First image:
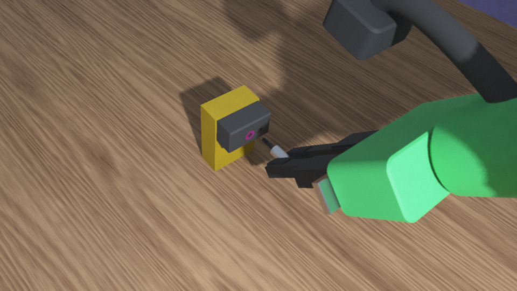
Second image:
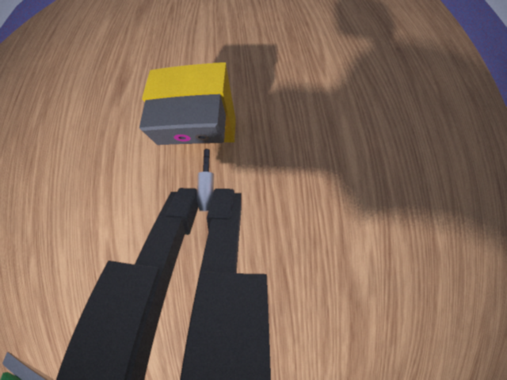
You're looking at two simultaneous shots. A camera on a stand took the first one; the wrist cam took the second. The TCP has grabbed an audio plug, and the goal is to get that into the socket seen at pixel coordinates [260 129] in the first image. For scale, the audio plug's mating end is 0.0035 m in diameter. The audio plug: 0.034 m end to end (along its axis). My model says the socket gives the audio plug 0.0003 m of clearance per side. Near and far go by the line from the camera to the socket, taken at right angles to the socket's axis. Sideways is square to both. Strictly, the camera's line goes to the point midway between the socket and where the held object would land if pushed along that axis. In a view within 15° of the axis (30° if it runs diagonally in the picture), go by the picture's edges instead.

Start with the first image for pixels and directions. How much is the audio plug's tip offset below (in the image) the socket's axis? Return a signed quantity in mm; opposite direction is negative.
+4.0
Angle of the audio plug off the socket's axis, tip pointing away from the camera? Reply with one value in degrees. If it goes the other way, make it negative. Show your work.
Tip at [263, 139]
20 mm back along its center line: [279, 154]
If it were straight, that would be at [278, 154]
The difference has a component of 0.3 px farther from the camera
At about 0.54 px/mm, that's 0.3 / 0.54 = 0.6 mm
Its rear end leans asin(0.6 / 20) = 2° that way, so its tip points closer to the camera
=> -2
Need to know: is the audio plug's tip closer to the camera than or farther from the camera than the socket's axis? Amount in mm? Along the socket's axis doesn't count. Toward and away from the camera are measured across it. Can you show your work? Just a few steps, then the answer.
The first image: tip at [263, 139], socket at [260, 129]
The second image: tip at [206, 149], socket at [201, 137]
Let g be the gap along the axis, d the offset away from the first image's camera, and s the offset downward in the first image
s ≈ 4.0 mm
In the first image it looks 6.9 mm out along the axis: 0.87 g + 0.5 d = 6.9
In the second image it looks 3.4 mm across the axis (right is positive): 0.75 d - 0.66 s = 3.4
Solving: g = 3.3 mm, d = 8.1 mm
=> Farther, 8.1 mm
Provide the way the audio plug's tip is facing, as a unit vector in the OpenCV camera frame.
[-0.64, -0.62, 0.45]
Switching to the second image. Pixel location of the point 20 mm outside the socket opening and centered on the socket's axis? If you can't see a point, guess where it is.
[198, 174]
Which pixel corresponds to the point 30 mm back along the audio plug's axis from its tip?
[205, 203]
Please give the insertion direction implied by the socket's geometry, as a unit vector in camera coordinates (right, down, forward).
[0.02, -0.98, 0.18]
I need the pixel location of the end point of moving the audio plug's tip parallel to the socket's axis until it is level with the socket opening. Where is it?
[207, 143]
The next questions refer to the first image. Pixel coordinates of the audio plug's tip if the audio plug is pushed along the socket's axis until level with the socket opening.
[260, 136]
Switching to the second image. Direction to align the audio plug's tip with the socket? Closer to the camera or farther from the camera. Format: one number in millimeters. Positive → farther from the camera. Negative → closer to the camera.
-8.5
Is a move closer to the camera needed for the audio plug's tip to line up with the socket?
Yes
